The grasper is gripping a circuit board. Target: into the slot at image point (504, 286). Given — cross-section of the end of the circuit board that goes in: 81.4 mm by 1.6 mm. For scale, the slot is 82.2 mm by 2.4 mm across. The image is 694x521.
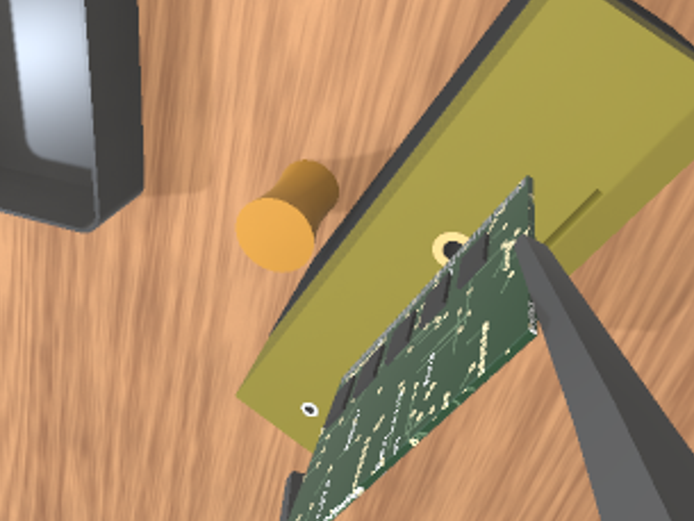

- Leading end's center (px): [426, 289]
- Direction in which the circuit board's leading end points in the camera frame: [0.29, -0.34, 0.89]
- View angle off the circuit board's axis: 35°
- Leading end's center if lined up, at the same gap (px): [500, 354]
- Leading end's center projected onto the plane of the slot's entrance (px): [441, 231]

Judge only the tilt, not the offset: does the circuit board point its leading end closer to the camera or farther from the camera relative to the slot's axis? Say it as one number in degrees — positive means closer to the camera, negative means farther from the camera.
0

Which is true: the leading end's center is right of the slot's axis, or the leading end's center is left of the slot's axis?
Left

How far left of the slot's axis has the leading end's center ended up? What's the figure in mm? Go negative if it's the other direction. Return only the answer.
+20.3

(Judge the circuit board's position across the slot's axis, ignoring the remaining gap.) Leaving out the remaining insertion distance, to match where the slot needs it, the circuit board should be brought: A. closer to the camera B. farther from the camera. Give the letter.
B
